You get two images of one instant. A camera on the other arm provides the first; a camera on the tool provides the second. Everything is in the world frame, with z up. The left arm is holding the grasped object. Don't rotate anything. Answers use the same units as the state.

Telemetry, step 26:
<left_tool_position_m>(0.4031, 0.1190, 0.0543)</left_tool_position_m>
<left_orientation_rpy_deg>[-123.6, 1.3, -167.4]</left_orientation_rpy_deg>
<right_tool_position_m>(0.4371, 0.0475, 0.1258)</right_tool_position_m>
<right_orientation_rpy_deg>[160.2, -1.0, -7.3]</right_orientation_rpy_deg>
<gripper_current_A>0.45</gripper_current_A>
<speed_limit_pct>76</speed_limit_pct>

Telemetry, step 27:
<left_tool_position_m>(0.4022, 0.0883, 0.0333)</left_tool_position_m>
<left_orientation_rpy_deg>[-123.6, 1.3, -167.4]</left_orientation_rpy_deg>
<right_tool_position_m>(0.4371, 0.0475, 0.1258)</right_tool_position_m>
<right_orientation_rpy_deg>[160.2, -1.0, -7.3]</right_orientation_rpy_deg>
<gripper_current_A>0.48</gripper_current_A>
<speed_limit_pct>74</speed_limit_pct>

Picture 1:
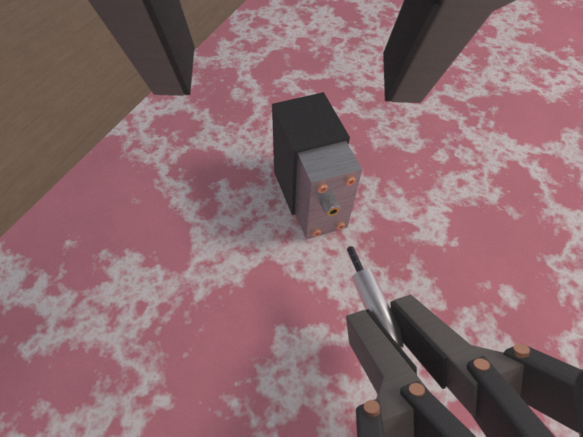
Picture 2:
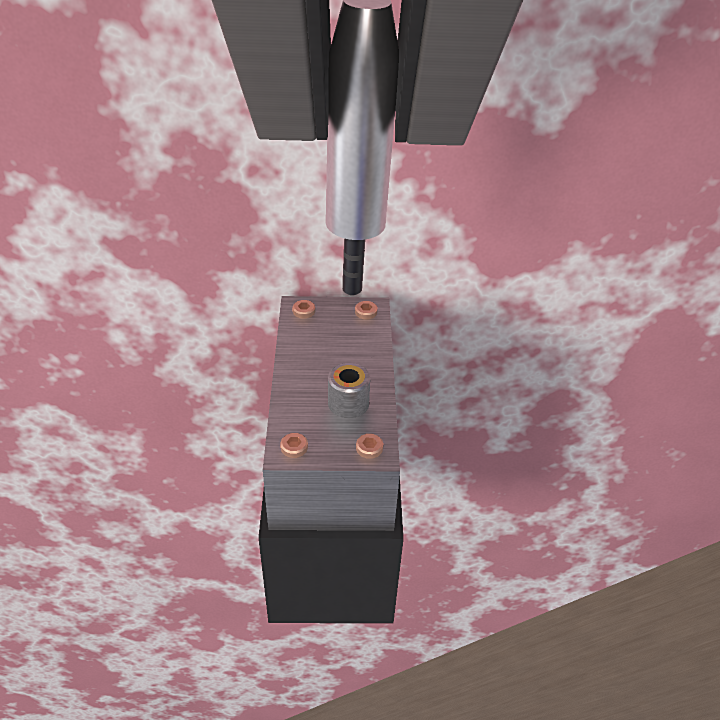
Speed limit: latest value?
74%
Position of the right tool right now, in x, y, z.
(0.4371, 0.0475, 0.1258)
